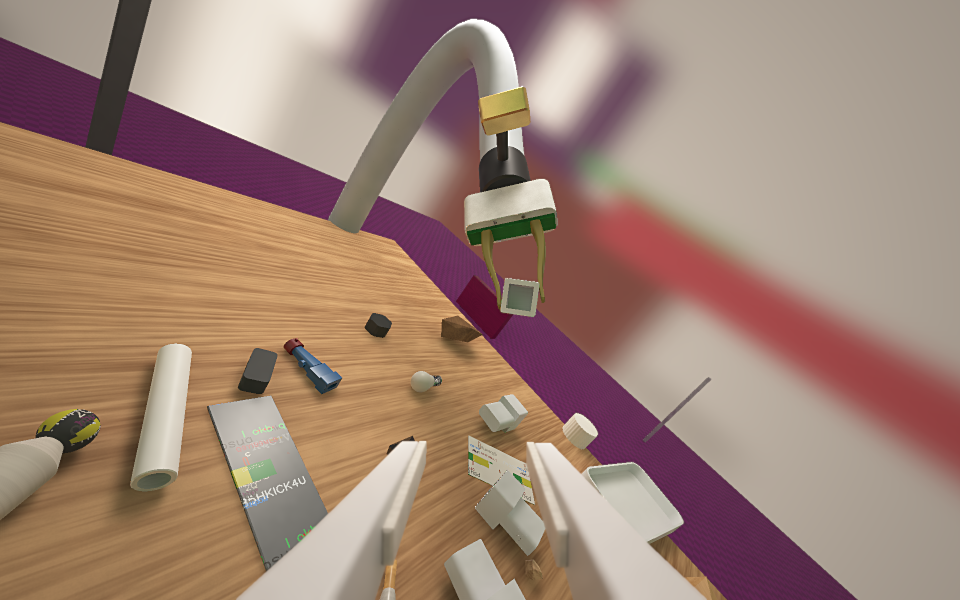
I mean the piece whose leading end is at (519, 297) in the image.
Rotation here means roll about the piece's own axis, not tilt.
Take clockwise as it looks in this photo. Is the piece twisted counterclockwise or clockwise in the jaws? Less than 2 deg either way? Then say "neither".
clockwise
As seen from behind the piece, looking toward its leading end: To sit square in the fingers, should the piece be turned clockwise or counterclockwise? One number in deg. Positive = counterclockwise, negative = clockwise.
-18
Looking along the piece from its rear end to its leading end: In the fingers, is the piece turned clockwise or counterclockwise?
counterclockwise
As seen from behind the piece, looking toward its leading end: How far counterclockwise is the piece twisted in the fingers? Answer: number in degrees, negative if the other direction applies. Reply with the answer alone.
+18
